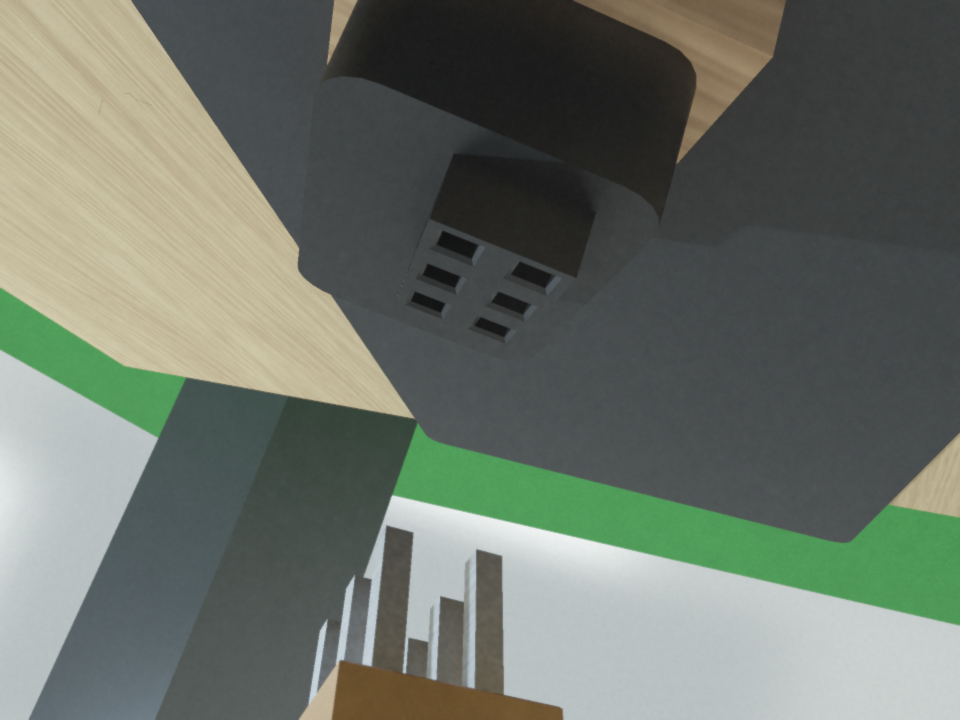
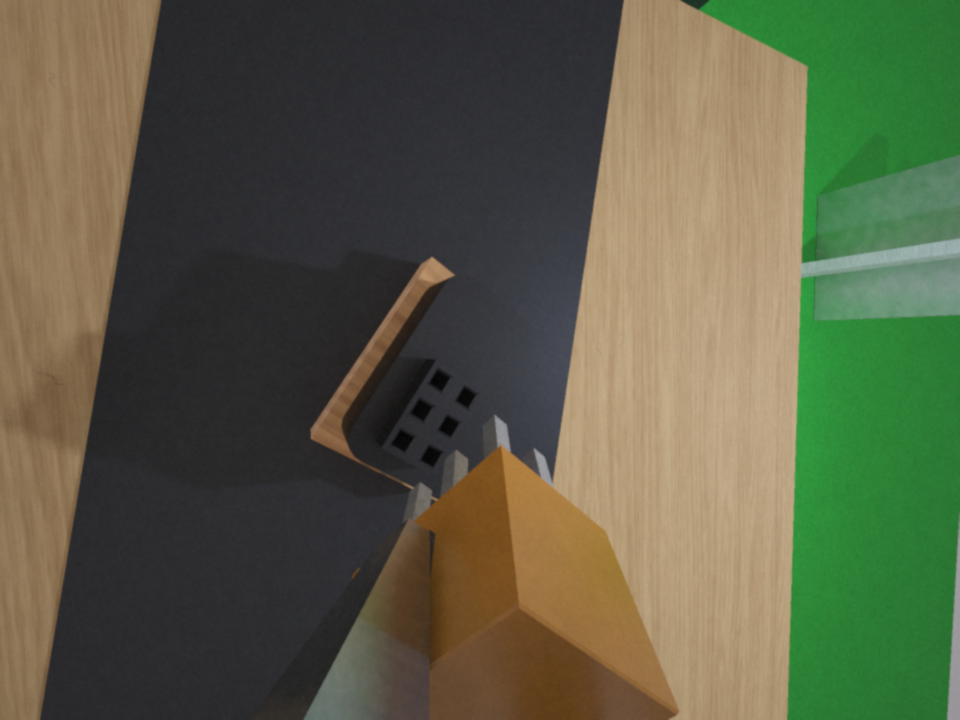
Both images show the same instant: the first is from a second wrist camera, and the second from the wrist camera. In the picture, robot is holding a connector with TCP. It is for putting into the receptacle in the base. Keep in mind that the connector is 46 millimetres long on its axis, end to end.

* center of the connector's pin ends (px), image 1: (406, 595)
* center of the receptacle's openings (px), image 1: (475, 292)
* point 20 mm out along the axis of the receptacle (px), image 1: (436, 406)
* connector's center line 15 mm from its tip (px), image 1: (397, 704)
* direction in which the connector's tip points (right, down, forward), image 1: [0.01, -0.68, 0.73]
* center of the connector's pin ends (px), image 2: (476, 474)
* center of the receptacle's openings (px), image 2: (436, 418)
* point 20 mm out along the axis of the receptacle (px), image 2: (457, 431)
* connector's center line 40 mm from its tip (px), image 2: (477, 680)
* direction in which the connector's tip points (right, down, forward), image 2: [-0.01, -0.37, 0.93]
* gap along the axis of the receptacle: 48.0 mm
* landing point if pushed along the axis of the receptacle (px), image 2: (417, 429)
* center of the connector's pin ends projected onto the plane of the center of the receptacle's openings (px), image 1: (507, 287)
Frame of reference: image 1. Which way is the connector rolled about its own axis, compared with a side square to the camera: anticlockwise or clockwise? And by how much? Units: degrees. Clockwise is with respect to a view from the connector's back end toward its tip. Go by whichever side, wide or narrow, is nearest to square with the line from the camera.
clockwise, 18 deg
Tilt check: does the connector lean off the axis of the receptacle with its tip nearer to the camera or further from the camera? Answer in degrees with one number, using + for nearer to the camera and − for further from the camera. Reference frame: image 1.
-28
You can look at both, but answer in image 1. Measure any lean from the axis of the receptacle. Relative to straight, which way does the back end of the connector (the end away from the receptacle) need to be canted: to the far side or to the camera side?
Far side
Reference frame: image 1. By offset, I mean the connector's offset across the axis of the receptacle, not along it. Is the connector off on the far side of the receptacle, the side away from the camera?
No
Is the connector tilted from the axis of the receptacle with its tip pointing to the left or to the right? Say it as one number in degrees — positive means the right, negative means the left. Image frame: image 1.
-12
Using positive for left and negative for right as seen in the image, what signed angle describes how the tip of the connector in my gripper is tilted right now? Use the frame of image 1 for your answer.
12°
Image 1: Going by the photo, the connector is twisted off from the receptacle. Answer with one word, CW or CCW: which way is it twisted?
CW
